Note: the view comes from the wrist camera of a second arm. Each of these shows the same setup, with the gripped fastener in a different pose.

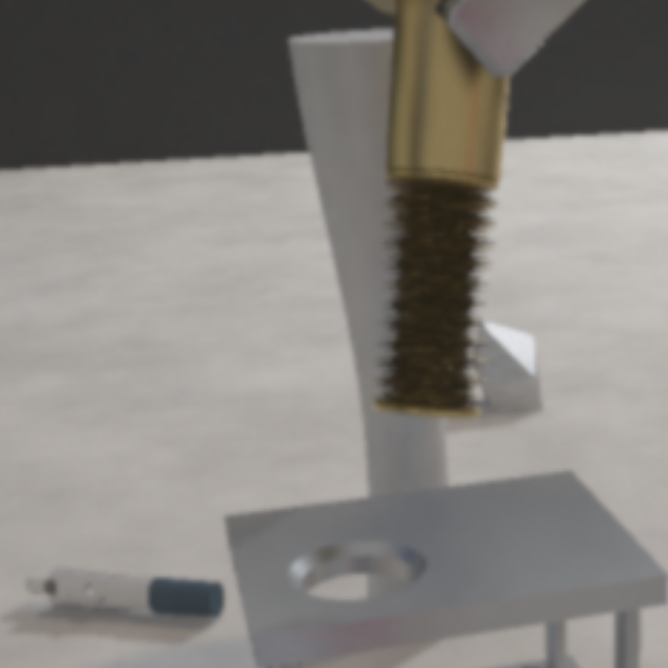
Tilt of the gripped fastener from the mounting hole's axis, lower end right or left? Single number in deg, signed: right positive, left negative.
-8
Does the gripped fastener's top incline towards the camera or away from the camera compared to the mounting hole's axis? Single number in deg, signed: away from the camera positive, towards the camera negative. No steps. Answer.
13
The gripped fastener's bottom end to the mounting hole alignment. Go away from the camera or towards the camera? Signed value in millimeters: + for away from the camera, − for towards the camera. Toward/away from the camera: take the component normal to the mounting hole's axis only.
-4.4
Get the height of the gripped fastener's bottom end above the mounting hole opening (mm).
26.9 mm

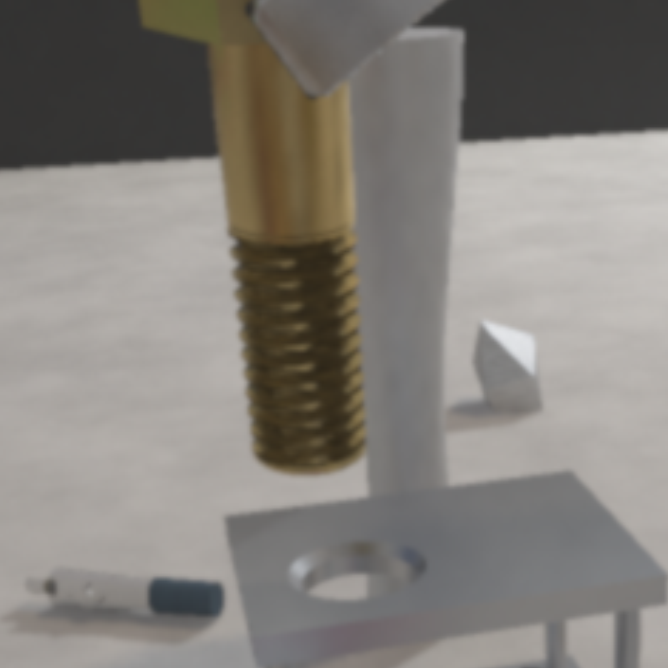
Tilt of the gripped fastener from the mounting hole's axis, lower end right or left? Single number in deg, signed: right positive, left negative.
-2
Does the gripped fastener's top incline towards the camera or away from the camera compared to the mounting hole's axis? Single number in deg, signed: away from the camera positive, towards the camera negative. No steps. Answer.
-7
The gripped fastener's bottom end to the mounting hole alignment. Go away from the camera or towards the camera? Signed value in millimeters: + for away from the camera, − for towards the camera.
5.4
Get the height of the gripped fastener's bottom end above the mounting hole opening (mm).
24.7 mm

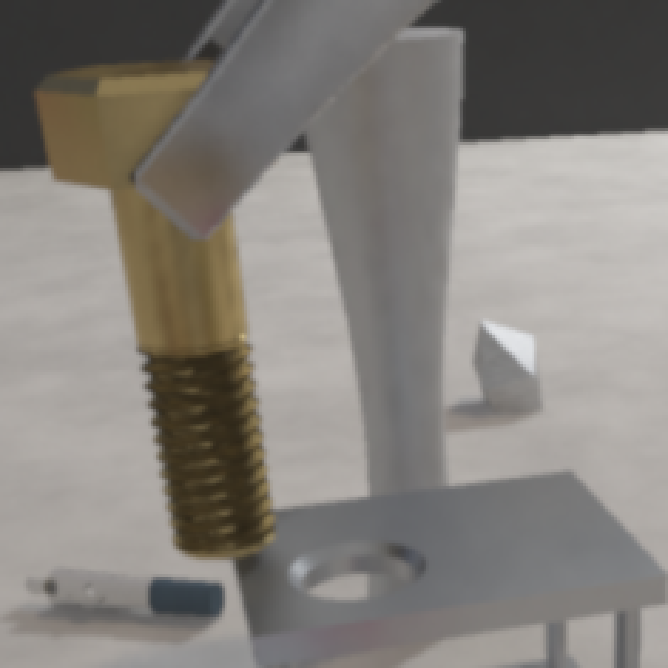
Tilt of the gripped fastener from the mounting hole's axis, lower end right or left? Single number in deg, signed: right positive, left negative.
0
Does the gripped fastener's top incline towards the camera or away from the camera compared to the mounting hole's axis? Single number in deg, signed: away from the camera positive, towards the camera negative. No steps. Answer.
0
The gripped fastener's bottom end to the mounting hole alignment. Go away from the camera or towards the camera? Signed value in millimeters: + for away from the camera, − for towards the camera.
-12.8
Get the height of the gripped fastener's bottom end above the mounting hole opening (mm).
3.0 mm

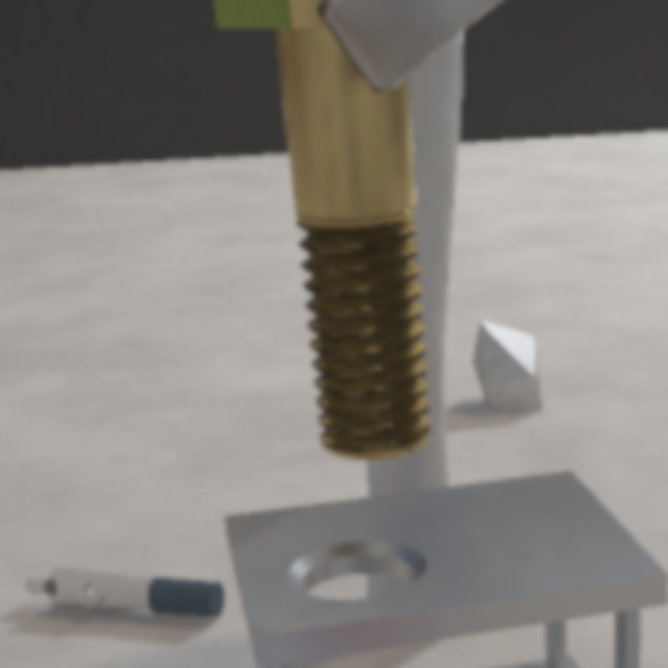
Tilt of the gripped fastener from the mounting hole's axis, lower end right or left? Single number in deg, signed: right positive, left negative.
0
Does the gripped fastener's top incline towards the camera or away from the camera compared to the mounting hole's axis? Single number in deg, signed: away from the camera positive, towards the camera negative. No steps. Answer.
0
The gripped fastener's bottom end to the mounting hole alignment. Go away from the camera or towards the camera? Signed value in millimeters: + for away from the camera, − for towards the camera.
-0.5
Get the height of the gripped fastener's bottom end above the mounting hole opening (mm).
23.5 mm

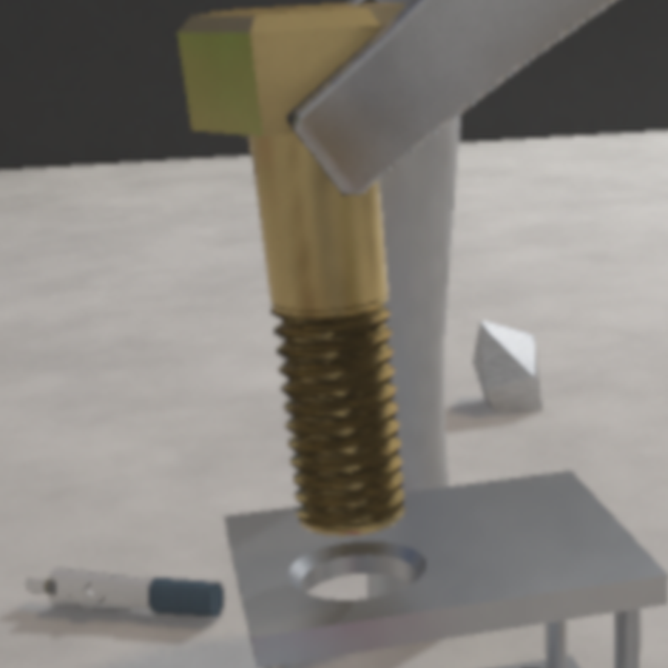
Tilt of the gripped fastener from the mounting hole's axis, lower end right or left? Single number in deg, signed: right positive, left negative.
0
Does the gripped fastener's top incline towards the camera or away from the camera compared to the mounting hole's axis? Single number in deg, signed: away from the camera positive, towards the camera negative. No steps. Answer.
0
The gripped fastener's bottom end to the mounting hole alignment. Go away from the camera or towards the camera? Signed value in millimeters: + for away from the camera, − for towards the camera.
0.2
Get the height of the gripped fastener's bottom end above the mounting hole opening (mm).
10.4 mm
